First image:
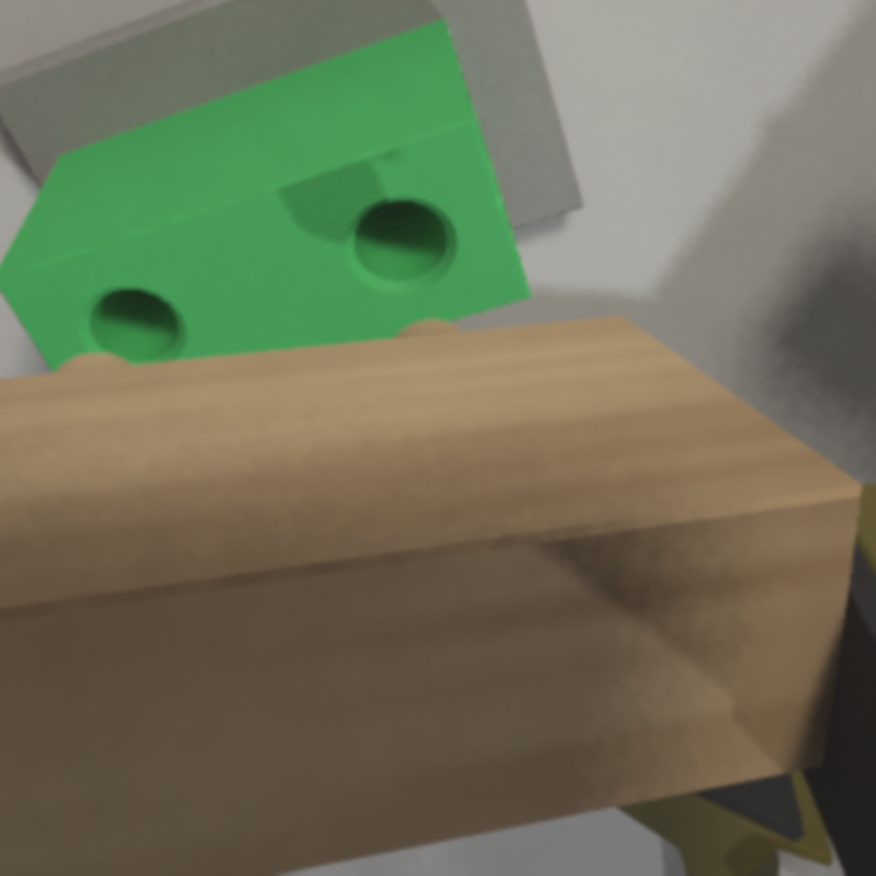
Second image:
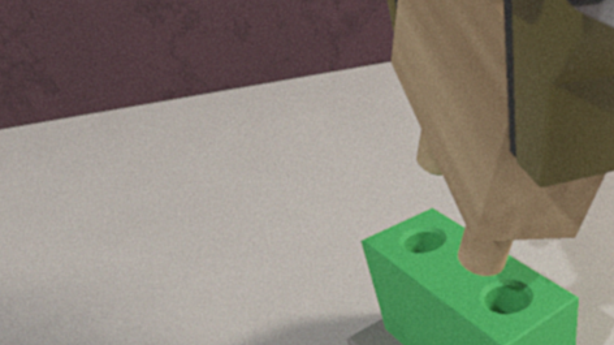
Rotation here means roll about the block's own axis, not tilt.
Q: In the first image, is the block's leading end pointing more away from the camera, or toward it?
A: Away
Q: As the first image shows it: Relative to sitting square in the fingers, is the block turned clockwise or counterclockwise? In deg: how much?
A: Counterclockwise, 2 degrees
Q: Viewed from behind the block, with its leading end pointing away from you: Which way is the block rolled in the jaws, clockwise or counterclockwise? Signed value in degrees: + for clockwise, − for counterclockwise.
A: -2
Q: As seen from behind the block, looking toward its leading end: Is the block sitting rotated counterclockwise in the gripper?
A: Yes
